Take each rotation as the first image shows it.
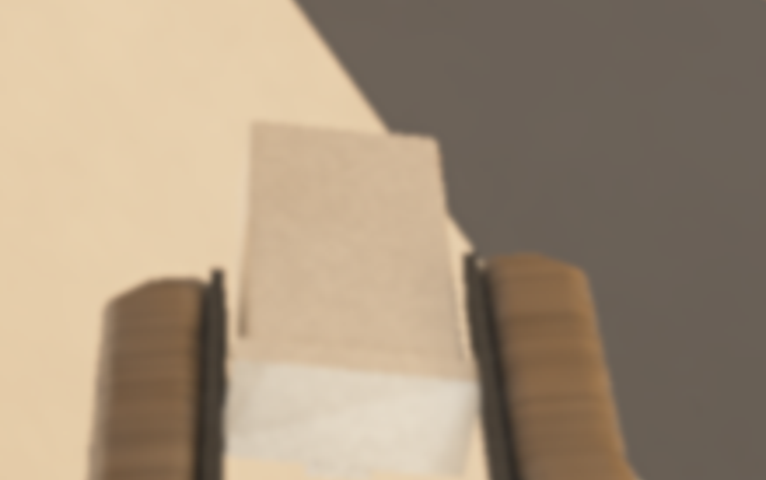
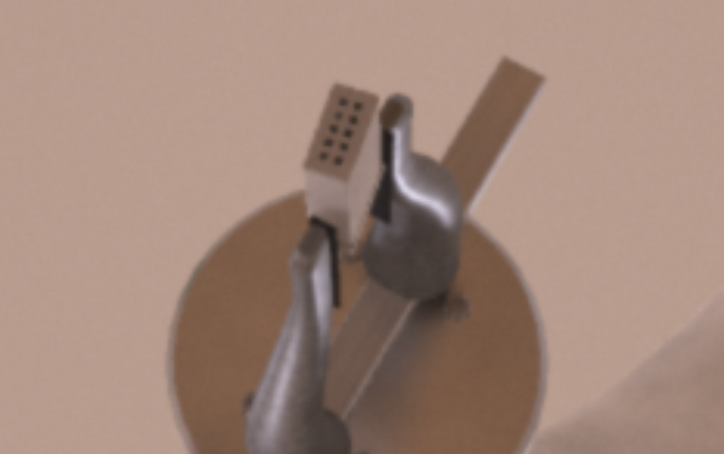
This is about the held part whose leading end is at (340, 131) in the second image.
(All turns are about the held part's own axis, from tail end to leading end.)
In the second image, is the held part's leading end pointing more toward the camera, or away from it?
toward
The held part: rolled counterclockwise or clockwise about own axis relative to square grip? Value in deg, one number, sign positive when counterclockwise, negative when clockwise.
-11
